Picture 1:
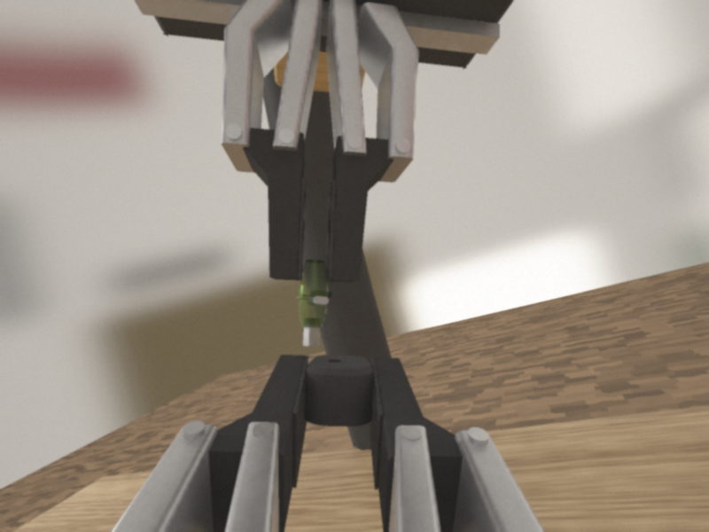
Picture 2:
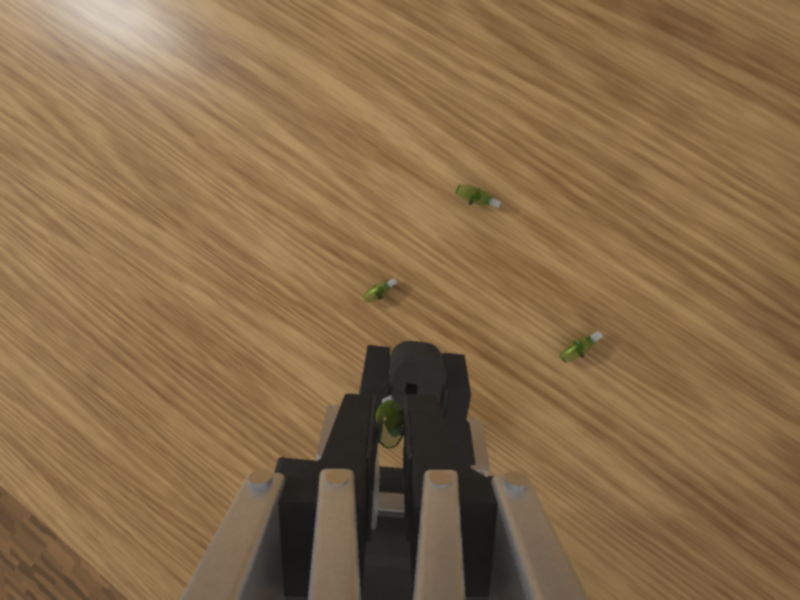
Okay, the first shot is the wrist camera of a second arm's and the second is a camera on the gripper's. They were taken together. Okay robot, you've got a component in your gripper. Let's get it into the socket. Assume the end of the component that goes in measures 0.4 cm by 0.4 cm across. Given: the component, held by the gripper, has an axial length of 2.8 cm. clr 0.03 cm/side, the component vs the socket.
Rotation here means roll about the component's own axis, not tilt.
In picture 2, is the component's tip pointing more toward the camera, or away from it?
Away
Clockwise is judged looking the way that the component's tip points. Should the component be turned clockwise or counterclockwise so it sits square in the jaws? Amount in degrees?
28 degrees clockwise
